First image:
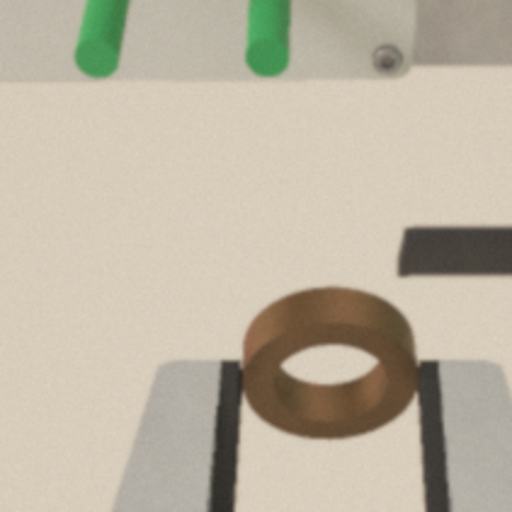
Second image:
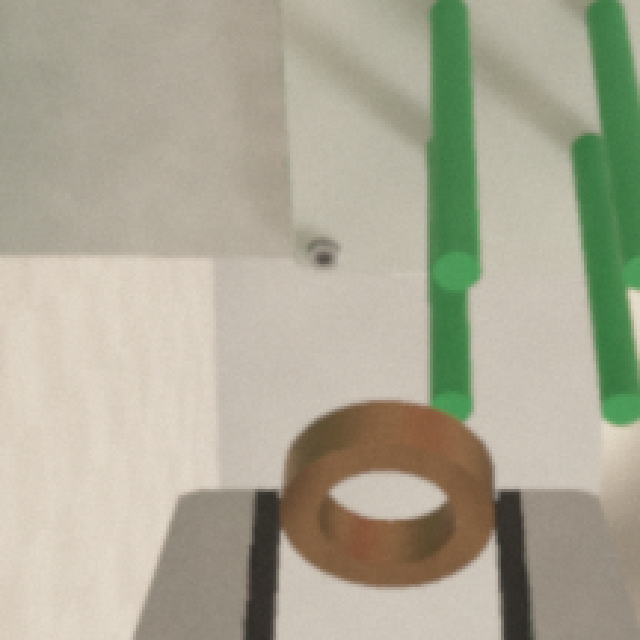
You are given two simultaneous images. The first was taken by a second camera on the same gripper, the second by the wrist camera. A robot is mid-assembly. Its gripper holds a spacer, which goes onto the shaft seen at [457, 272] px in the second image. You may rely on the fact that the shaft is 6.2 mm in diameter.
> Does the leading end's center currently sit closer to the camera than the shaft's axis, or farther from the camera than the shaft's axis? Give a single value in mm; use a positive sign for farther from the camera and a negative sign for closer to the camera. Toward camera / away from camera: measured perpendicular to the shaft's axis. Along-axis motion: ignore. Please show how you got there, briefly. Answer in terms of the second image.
The second image: leading end at (389, 474), shaft at (457, 272)
The first image: leading end at (328, 347), shaft at (267, 58)
Let g be the gap along the axis, d the offset away from the second image's camera, and s the offset to the right in the second image
s ≈ -7.7 mm
In the second image it looks 19.3 mm out along the axis: 0.63 g + 0.78 d + 0.03 s = 19.3
In the first image it looks 32.9 mm out along the axis: 0.55 g - 0.83 d + 0.09 s = 32.9
Solving: g = 44.6 mm, d = -10.9 mm
Final answer: -10.9
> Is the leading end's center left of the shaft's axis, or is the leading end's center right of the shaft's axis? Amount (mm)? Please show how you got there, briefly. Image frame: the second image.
Leading end at (389, 474), shaft at (457, 272)
Gap along the axis ≈ 44.7 mm
Pushed straight on, it lands at (393, 199)
Its miss has a component of 63.6 px left
Scale that way ≈ 8.26 px/mm
Offset = 63.6 / 8.26 = 7.7 mm
Final answer: Left, 7.7 mm
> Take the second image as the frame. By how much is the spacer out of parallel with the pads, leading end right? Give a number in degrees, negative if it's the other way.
2
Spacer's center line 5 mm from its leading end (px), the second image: (387, 511)
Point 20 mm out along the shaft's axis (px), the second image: (461, 383)
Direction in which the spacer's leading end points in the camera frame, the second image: [0.04, -0.77, 0.64]
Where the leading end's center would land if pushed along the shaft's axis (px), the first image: (325, 123)
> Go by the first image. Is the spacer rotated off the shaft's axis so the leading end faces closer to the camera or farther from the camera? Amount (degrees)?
0 degrees
